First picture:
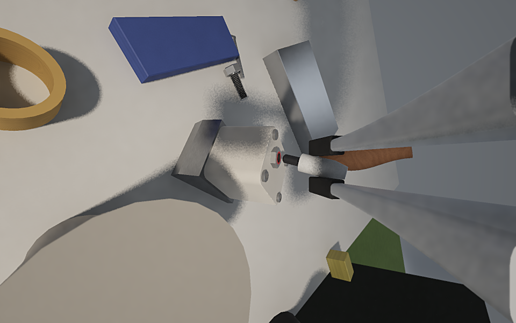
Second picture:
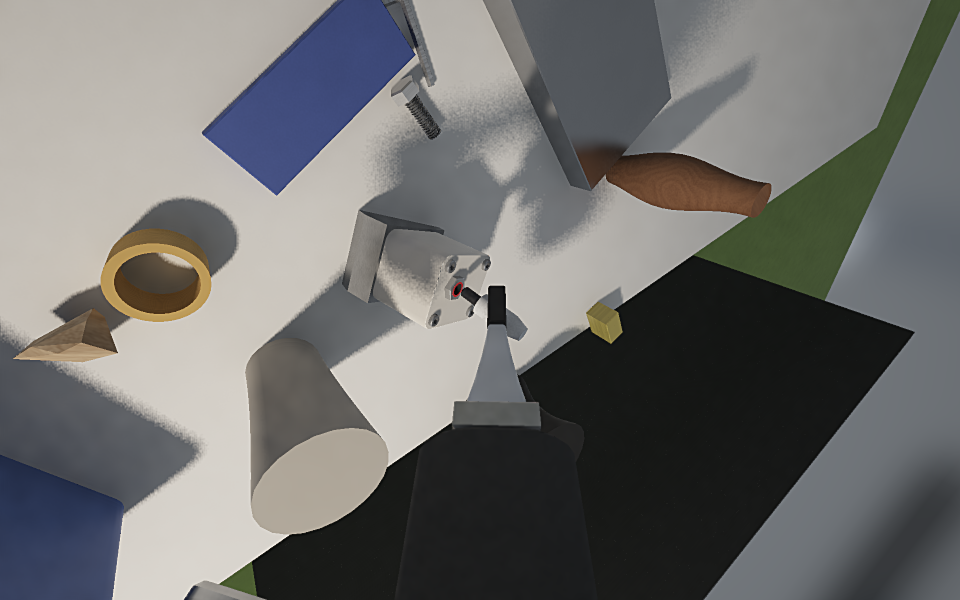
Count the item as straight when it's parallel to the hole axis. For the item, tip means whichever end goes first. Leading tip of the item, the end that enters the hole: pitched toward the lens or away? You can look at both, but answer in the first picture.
Away
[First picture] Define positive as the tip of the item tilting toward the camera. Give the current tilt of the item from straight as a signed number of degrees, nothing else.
-3
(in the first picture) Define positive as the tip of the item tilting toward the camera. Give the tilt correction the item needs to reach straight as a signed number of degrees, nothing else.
3
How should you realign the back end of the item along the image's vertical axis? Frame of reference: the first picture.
Tilt it up
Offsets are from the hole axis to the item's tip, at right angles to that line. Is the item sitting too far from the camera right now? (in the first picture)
Yes
